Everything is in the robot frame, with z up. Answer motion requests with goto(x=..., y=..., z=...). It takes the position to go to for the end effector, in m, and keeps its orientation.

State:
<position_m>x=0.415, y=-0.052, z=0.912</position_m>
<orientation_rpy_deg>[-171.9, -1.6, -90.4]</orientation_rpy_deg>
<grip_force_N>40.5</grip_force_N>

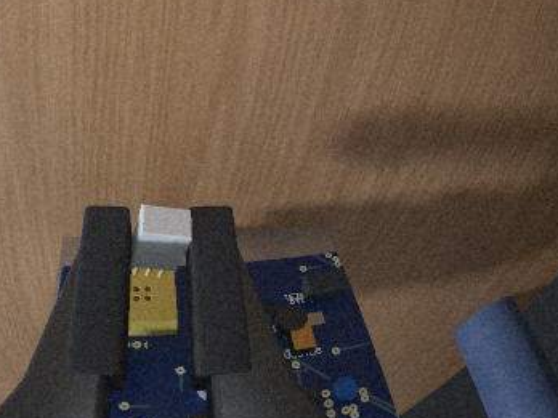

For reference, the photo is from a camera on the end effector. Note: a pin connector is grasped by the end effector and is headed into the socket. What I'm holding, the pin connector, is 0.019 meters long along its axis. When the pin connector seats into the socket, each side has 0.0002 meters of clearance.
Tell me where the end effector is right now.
x=0.415, y=-0.052, z=0.912
